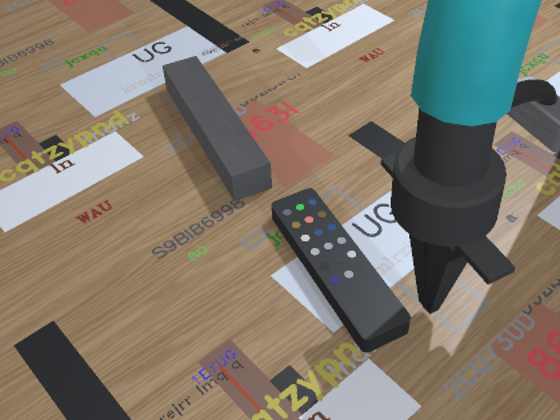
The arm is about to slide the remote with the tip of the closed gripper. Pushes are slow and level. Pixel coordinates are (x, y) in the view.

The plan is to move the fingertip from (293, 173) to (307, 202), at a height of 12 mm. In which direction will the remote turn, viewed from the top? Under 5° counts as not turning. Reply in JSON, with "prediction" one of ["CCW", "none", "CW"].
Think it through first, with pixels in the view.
In the view, it goes mostly down.
The center of mass is at (335, 263).
The push's line passes through the center of mass.
Pushing down, through the center of mass, slides it with almost no turn.
Answer: {"prediction": "none"}
